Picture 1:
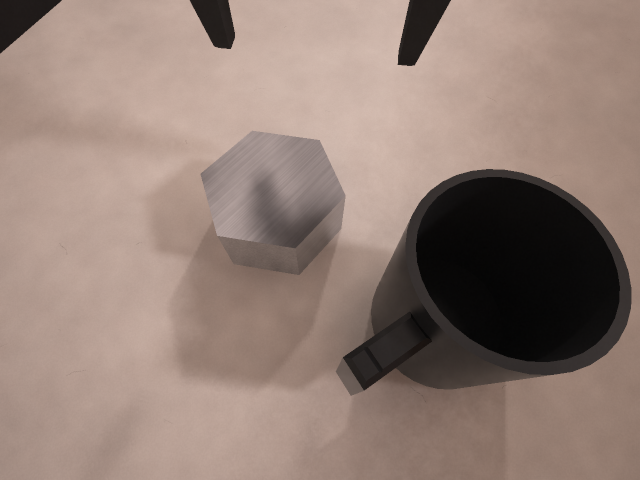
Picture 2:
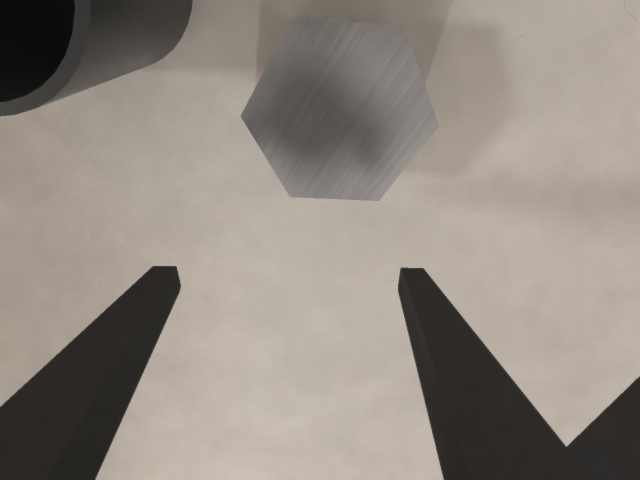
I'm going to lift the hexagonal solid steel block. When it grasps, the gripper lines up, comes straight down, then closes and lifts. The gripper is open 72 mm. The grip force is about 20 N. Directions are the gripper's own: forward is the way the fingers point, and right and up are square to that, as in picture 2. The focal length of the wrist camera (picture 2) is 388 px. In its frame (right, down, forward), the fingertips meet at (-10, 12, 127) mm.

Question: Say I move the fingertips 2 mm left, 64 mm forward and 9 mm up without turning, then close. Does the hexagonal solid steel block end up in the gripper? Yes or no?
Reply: No
